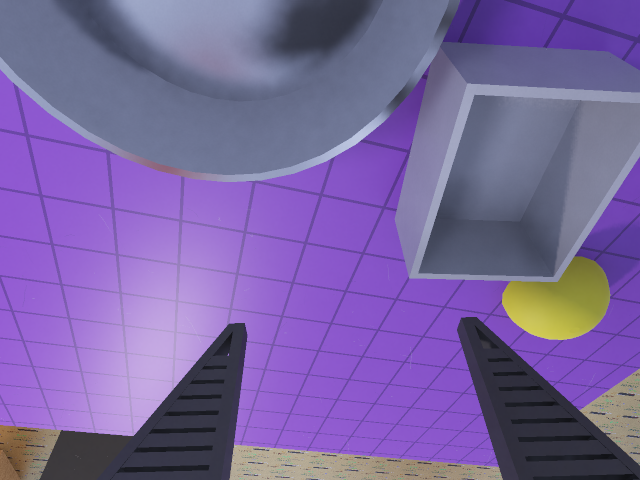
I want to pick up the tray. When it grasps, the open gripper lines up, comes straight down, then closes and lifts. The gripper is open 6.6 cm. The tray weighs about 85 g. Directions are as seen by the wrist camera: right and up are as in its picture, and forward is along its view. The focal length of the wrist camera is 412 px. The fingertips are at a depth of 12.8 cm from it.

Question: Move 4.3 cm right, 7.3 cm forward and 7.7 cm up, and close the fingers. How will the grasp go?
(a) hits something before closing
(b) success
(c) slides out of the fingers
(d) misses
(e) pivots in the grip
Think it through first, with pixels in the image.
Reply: Open fingertips: (361, 138) and (496, 135)
Their height above the table: 1.9 cm
Way in: clear.
The fingers overlap it by 3.1 cm from their tips.
Width at the pads: 0.4 cm
Once gripped, the pads press on it head-on.
Weight: about 85 g
Center of mass: (498, 166), 4.2 cm horizontally from the middle of where it's gripped
The pads can hold that.
Answer: b
